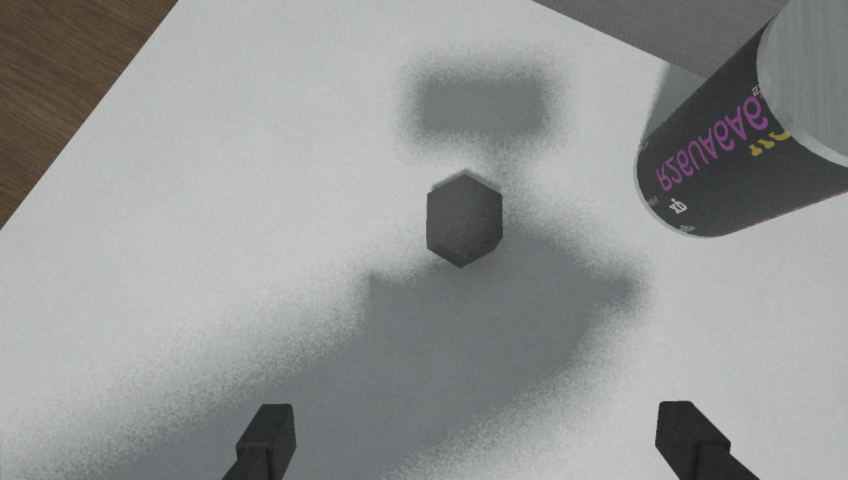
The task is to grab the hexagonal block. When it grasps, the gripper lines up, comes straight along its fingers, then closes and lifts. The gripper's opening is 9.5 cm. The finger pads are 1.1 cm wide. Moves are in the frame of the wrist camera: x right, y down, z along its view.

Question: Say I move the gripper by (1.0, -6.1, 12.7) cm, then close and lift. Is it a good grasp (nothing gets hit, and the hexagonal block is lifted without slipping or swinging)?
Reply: Yes
